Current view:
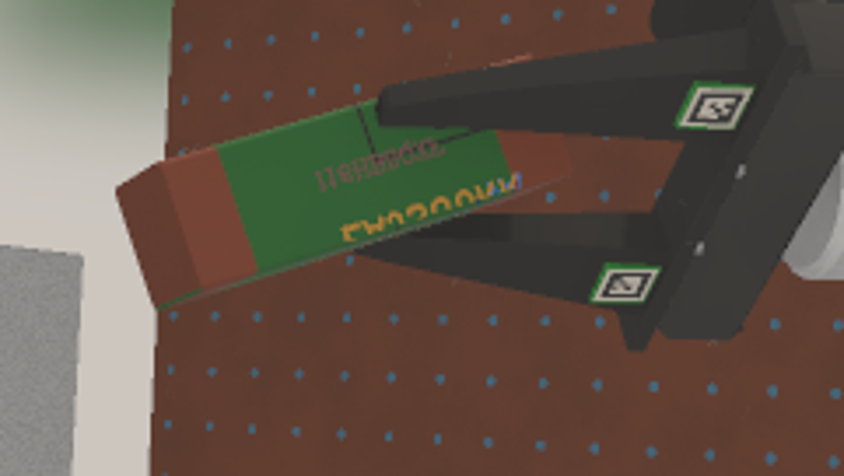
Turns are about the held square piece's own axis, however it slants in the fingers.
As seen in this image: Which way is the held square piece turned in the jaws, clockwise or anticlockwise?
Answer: Clockwise
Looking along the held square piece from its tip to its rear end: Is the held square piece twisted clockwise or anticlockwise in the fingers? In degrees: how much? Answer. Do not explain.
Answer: 29° clockwise
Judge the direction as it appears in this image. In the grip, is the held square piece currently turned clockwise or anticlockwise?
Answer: Clockwise
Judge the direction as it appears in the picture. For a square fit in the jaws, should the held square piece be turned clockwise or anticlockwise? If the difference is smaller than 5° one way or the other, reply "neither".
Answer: Anticlockwise
